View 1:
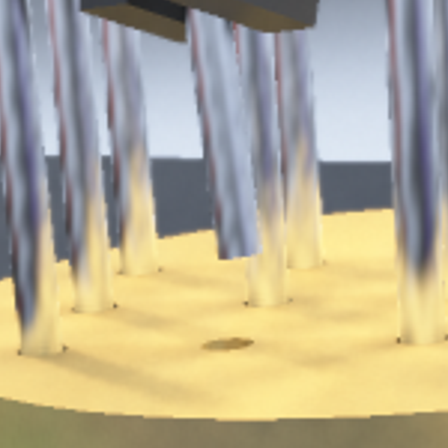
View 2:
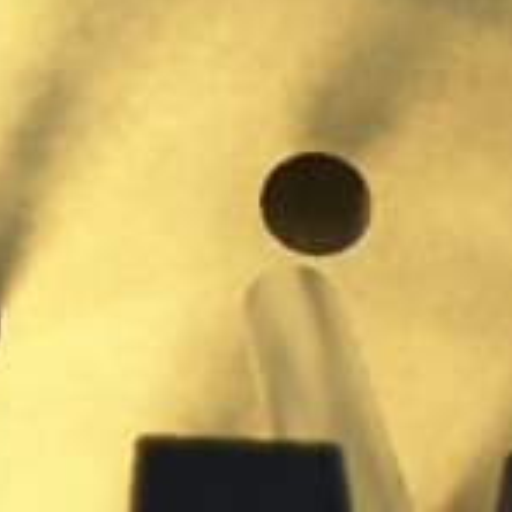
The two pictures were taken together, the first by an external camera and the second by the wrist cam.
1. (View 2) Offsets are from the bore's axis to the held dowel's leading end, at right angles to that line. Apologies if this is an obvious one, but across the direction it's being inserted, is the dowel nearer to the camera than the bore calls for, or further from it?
further
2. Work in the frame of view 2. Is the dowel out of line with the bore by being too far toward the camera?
No
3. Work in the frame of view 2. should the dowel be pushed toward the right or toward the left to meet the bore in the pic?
toward the right
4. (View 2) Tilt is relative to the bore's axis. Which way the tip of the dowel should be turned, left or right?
It should be turned to the right.
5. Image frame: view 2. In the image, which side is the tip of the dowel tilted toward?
Left
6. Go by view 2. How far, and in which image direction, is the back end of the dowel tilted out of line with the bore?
4.4° to the right
